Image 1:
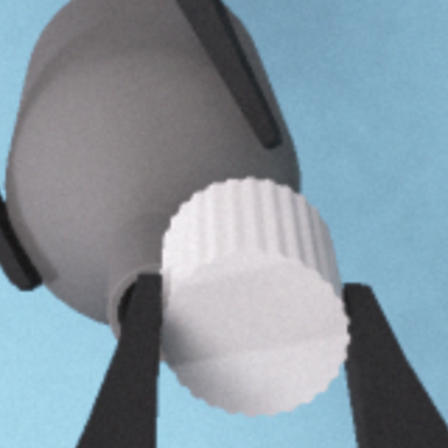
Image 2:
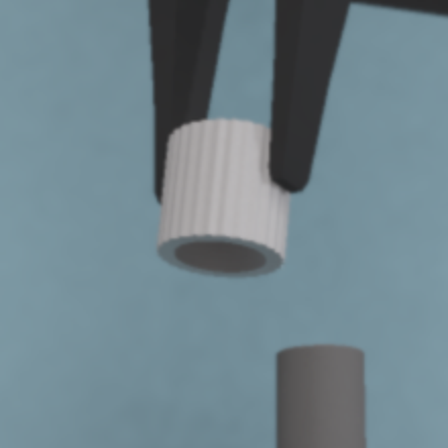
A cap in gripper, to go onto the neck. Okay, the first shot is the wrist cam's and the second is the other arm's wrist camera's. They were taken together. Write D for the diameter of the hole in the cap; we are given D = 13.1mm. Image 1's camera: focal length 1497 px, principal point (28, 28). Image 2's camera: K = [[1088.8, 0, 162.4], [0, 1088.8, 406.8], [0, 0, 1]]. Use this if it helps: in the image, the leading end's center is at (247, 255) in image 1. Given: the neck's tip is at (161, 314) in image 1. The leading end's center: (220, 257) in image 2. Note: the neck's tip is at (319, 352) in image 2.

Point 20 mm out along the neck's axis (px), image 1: (167, 393)
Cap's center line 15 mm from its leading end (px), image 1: (253, 327)
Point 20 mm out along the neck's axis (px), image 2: (317, 217)
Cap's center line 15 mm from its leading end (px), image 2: (230, 157)
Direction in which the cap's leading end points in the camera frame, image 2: [-0.10, 0.98, -0.19]
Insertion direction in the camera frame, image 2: [-0.01, 0.99, -0.15]
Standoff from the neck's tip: 13 mm
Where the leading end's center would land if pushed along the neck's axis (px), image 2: (220, 345)
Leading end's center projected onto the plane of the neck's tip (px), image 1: (237, 213)

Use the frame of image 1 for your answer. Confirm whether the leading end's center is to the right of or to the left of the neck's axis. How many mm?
Right, 10 mm

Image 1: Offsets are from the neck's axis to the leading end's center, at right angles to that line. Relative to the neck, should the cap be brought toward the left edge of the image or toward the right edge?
It should be brought toward the left edge.

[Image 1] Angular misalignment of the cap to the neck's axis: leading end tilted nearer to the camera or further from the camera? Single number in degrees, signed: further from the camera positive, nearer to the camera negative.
-5

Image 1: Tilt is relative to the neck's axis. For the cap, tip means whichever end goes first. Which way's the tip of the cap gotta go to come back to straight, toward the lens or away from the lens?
Away

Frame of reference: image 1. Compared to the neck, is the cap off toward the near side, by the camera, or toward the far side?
Toward the near side, 11 mm.

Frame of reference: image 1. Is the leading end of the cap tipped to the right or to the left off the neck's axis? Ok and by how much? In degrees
Right, 4°

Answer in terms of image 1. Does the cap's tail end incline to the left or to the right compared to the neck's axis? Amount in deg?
Left, 4°
